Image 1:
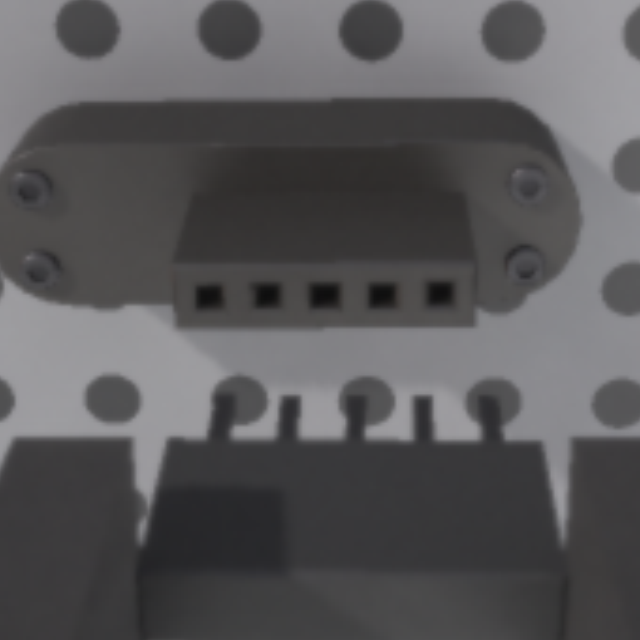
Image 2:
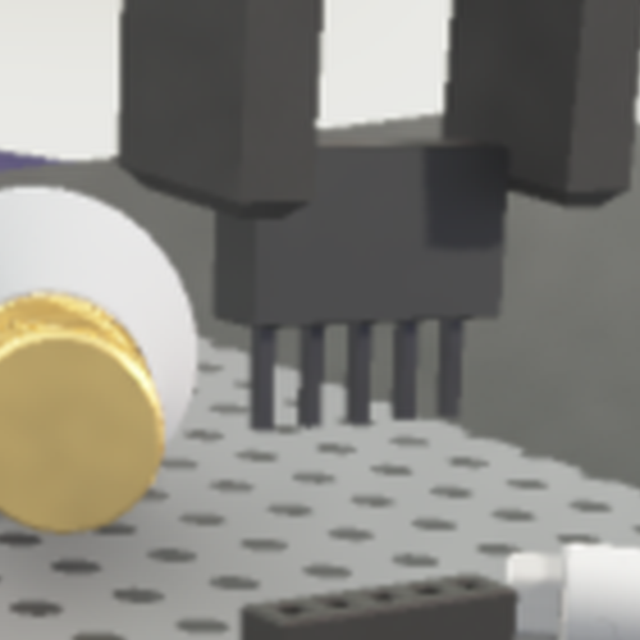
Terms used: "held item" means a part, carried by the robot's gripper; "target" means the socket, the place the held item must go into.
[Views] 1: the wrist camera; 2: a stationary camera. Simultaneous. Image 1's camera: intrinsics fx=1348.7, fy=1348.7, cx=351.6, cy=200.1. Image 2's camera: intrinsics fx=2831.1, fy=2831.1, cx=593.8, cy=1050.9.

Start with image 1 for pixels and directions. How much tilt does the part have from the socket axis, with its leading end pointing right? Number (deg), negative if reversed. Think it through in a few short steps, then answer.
Leading end at [356, 403]
20 mm back along its center line: [352, 575]
If it were straight, that would be at [355, 564]
The difference has a component of 3.1 px left
At about 15.67 px/mm, that's 3.1 / 15.67 = 0.2 mm
Its back end leans asin(0.2 / 20) = 1° that way, so its leading end points right
So: 1
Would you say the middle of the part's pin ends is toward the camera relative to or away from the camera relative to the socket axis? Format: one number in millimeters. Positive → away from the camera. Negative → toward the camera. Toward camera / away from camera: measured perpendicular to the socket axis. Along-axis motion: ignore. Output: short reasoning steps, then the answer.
Image 1: leading end at [356, 403], socket at [324, 297]
Image 2: leading end at [356, 423], socket at [383, 595]
Let g be the gap along the axis, d the offset away from image 1's camera, and s the offset to the right in image 1
s ≈ 2.8 mm
In image 1 it looks 8.0 mm out along the axis: 0.44 g + 0.9 d - 0.02 s = 8.0
In image 2 it looks 14.7 mm out along the axis: 0.96 g + 0.21 d - 0.16 s = 14.7
Solving: g = 15.5 mm, d = 1.4 mm
So: 1.4
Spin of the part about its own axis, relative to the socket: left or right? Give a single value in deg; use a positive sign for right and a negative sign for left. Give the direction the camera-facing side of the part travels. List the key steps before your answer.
Across its leading end, its midline runs from [215, 402] to [497, 404]
Matched to the socket, that would run from [215, 403] to [497, 403]
So it's rolled about 1° right
So: 1
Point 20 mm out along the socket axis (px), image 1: [318, 416]
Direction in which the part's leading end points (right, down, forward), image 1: [0.02, -0.41, 0.91]
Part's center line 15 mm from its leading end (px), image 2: [362, 246]
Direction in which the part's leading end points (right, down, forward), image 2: [-0.07, 0.93, 0.37]
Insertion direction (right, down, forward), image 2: [-0.09, 0.91, 0.41]
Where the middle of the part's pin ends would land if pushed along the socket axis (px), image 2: [347, 594]
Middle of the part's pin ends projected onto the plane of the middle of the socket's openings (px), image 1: [356, 313]
